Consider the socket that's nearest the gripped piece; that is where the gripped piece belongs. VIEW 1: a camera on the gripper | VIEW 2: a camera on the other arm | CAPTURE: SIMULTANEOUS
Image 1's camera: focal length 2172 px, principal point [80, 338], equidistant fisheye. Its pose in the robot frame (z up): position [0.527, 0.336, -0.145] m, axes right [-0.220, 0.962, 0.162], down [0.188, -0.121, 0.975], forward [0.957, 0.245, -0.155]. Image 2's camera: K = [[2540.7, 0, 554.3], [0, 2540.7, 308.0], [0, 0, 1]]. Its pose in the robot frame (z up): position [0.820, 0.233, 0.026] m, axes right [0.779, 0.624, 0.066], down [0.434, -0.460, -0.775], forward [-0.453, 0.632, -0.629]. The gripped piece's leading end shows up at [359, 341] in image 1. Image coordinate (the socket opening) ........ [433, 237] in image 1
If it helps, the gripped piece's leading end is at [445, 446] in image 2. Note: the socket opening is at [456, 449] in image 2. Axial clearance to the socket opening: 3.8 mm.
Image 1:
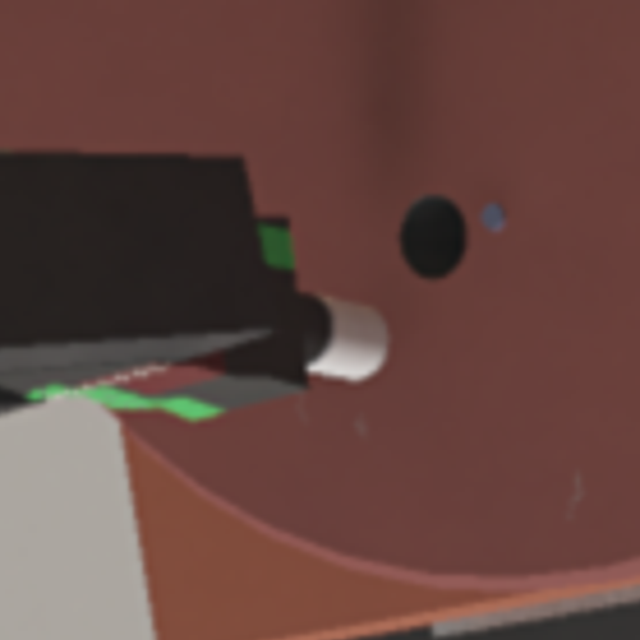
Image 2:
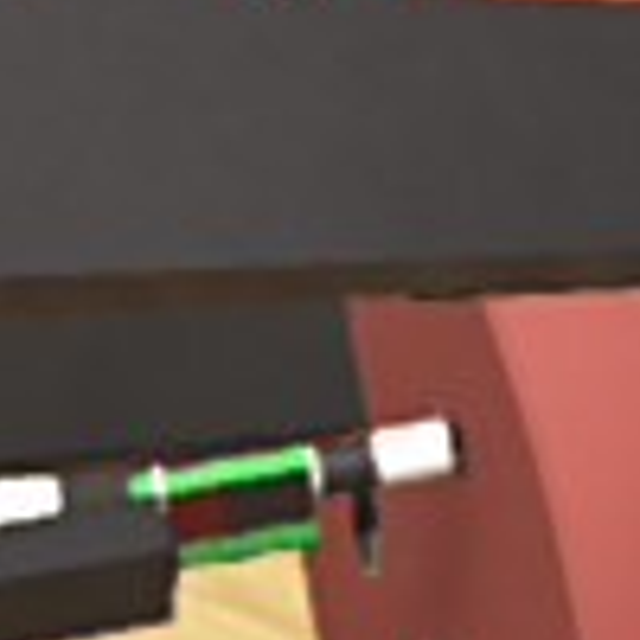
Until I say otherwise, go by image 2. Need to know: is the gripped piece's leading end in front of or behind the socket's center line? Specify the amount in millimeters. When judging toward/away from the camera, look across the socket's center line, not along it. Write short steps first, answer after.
Image 2: tip at [445, 446], socket at [456, 449]
Image 1: tip at [359, 341], socket at [433, 237]
Let g be the gap along the axis, d the offset away from image 2's camera, and s the offset downward in image 2
s ≈ -0.6 mm
In image 2 it looks 1.1 mm out along the axis: 0.96 g + 0.27 d = 1.1
In image 1 it looks 8.6 mm across the axis (down is positive): -0.87 d - 0.49 s = 8.6
Solving: g = 3.8 mm, d = -9.5 mm
Final answer: In front, 9.5 mm
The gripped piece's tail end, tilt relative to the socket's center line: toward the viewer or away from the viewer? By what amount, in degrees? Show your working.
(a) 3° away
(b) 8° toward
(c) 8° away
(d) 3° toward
If it were straight, the gripped piece would be seen about 75° from end-on
It's seen about 83° from end-on
Its tail end leans 83 - 75 = 8° away from the viewer, so its tip points toward the viewer
Final answer: c
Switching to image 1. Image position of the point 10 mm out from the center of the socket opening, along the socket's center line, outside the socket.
[355, 233]
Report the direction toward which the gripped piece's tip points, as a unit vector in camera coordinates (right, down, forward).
[0.65, 0.11, 0.75]
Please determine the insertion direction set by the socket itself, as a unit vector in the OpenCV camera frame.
[0.72, -0.01, 0.69]
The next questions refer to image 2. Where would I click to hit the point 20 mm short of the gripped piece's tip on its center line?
[270, 480]
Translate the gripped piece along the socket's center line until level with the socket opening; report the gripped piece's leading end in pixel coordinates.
[477, 440]
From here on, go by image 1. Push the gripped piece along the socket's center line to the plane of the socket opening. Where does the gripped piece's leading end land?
[388, 341]
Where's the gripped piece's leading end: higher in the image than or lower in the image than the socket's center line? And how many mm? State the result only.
Lower, 8.4 mm
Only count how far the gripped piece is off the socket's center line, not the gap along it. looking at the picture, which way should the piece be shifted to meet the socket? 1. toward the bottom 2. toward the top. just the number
2
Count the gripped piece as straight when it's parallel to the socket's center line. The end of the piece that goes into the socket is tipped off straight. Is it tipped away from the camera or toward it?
away
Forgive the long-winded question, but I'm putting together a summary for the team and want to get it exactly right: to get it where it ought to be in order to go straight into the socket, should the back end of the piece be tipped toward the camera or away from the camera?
Away
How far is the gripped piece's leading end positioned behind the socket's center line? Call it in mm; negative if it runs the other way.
4.4
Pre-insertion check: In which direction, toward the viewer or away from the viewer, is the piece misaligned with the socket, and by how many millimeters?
Away from the viewer, 4.4 mm
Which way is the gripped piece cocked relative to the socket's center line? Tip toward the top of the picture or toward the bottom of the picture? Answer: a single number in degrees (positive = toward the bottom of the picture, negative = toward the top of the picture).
7
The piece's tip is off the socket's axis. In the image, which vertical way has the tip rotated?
Down
